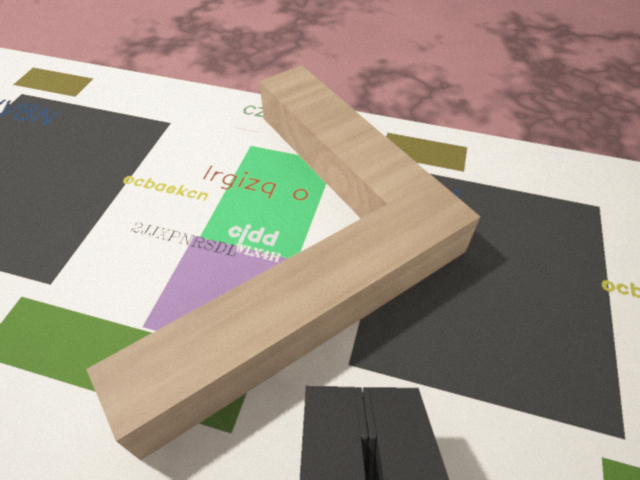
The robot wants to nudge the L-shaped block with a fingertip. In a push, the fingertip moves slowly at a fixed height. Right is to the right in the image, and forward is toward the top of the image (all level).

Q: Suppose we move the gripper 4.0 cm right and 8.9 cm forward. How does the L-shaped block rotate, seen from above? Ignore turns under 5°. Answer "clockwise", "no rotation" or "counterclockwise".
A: counterclockwise
